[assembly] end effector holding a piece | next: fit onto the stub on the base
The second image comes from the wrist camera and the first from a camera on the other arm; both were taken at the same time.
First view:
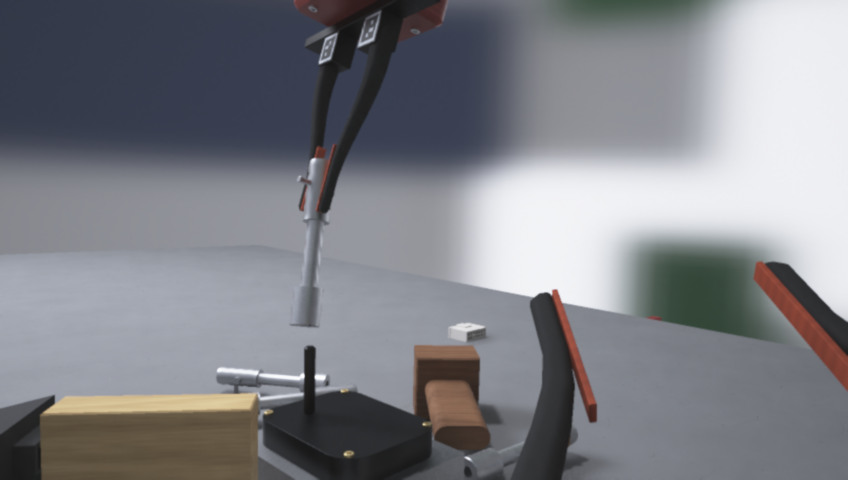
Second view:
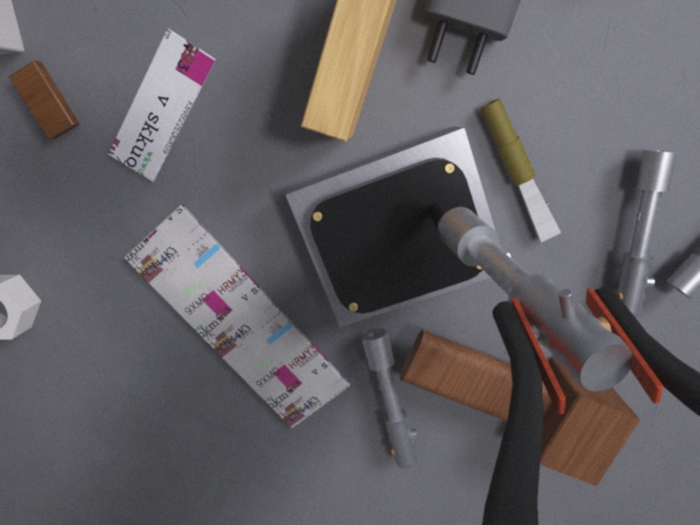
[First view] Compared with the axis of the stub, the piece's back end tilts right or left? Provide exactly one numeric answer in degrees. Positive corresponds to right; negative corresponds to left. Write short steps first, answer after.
Leading end at (304, 326)
50 mm back along its center line: (315, 224)
If it were straight, that would be at (305, 220)
The difference has a component of 10.4 px right
At about 2.12 px/mm, that's 10.4 / 2.12 = 4.9 mm
Its back end leans asin(4.9 / 50) = 6° that way, so its leading end points left
Final answer: +6
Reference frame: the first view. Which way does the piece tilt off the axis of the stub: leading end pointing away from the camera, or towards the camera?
Towards
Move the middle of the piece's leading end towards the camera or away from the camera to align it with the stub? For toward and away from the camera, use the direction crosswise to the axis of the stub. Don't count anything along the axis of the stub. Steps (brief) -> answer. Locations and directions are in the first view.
The first view: leading end at (304, 326), stub at (310, 346)
The second view: leading end at (456, 225), stub at (443, 225)
Let g be the gap along the axis, d the offset away from the first view's camera, and s the offset to the right in the first view
s ≈ -2.7 mm
In the first view it looks 9.5 mm out along the axis: 0.97 g + 0.26 d = 9.5
In the second view it looks 4.0 mm across the axis (right is positive): 0.69 d - 0.73 s = 4.0
Solving: g = 9.0 mm, d = 2.9 mm
Final answer: Towards
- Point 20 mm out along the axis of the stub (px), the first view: (310, 304)
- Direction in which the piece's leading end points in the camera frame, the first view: [-0.07, 0.97, -0.22]
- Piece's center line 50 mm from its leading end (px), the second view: (529, 294)
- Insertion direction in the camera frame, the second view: [0.05, -0.28, 0.96]
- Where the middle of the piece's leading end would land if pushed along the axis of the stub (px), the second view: (453, 220)
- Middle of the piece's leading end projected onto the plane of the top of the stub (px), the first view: (304, 344)
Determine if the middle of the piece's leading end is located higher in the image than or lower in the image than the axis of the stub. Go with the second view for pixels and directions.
Higher
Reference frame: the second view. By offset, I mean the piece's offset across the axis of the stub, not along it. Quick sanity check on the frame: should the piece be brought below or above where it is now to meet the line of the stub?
Below
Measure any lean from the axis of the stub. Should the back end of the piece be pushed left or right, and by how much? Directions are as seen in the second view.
Left, 14°
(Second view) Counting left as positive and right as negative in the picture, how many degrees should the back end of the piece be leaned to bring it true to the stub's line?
14°
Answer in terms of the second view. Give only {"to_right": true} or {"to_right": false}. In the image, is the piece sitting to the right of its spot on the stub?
{"to_right": true}
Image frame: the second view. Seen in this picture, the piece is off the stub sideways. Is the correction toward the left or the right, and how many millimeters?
Toward the left, 3.5 mm
